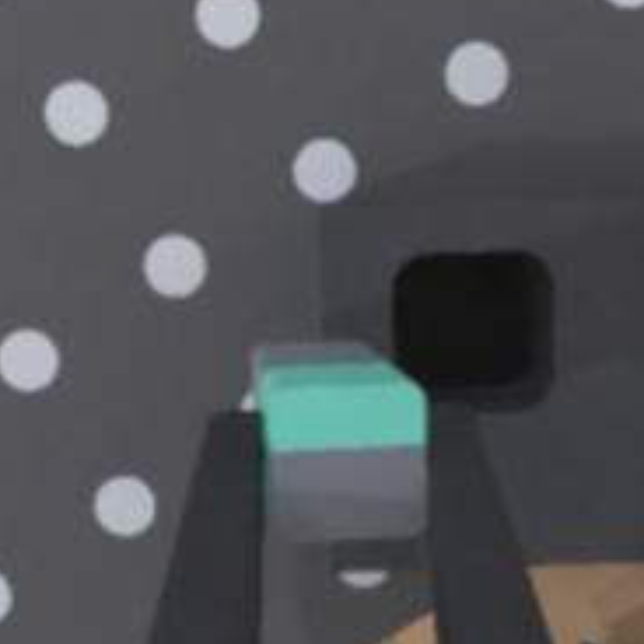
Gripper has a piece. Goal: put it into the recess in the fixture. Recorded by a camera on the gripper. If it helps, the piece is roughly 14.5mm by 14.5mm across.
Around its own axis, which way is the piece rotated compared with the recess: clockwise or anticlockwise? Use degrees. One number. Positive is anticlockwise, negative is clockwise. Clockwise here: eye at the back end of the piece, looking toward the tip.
0
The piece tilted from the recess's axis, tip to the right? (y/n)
No
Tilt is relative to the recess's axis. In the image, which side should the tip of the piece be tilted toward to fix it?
Right
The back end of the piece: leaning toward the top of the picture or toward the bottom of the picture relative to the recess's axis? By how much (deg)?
0 degrees
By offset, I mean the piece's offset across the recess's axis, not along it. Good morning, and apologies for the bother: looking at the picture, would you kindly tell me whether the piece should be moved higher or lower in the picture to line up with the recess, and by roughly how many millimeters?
Higher, by 7.6 mm
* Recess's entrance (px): (473, 333)
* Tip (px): (311, 400)
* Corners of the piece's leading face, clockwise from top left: (250, 345), (367, 340), (371, 455), (255, 461)
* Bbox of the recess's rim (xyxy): [390, 248, 555, 416]
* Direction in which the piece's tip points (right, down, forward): [-0.11, -0.13, 0.98]
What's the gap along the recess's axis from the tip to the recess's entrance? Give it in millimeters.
Can't tell exactly when looking along the axis: probably 0 to 17 mm. A look from the side would help.
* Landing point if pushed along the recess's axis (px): (312, 392)
